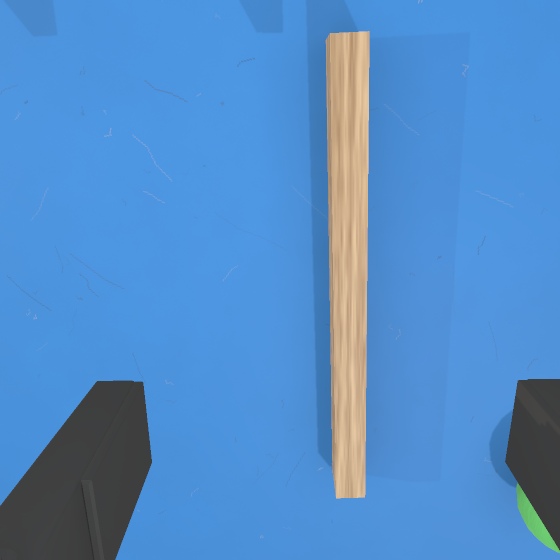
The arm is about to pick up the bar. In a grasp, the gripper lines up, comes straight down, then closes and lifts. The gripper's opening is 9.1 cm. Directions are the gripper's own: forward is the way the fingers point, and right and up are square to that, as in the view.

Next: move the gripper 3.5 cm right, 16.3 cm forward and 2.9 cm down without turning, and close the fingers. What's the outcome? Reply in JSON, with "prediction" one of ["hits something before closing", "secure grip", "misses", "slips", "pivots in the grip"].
{"prediction": "secure grip"}

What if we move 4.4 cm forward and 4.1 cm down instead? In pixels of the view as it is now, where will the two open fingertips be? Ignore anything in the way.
(190, 450) and (444, 450)

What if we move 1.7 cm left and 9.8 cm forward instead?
(166, 290) and (375, 289)
